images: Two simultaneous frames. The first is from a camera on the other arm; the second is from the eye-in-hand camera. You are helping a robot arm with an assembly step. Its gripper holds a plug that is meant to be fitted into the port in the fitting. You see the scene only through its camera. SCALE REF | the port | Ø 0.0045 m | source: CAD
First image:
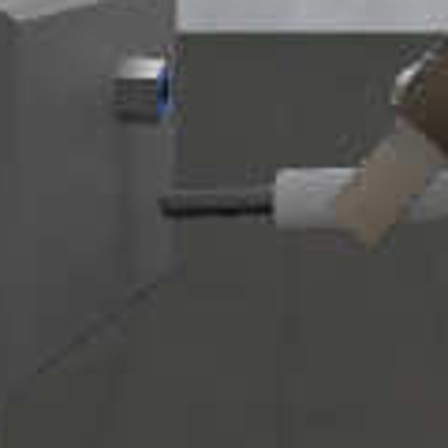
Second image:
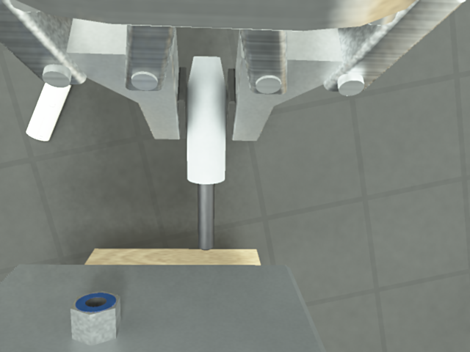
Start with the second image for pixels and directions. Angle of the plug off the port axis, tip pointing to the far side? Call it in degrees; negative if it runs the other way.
4
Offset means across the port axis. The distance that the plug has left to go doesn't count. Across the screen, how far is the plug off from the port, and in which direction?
25 mm to the right
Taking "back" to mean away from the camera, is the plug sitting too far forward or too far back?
too far back
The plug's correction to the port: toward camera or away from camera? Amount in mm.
Toward camera, 11 mm.
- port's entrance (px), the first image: (164, 92)
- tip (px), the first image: (163, 205)
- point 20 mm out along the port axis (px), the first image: (285, 95)
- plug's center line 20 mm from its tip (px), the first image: (293, 199)
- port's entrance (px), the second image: (95, 302)
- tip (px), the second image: (205, 247)
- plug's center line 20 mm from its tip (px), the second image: (206, 170)
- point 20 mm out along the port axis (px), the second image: (92, 213)
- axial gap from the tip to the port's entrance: 7 mm
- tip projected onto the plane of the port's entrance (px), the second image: (205, 274)
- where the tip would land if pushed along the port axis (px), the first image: (117, 203)
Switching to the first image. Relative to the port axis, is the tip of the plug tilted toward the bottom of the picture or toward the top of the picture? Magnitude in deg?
4° down
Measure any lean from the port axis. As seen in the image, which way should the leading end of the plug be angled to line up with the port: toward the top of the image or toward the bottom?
top
